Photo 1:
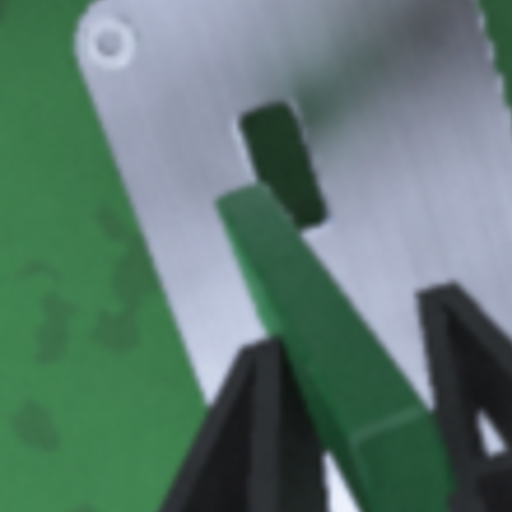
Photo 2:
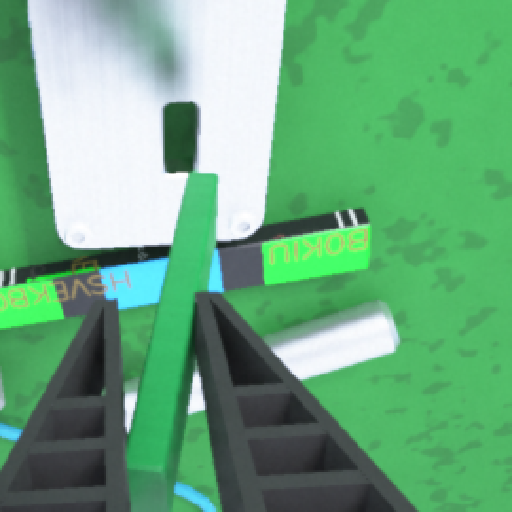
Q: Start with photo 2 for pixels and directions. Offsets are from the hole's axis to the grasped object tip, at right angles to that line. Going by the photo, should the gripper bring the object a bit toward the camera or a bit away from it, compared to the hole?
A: A bit away from the camera, 1.2 mm.
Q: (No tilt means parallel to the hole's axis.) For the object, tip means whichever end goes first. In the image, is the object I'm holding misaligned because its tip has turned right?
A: Yes
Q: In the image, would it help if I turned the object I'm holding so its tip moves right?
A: No
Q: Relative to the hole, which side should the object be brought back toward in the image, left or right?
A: Left
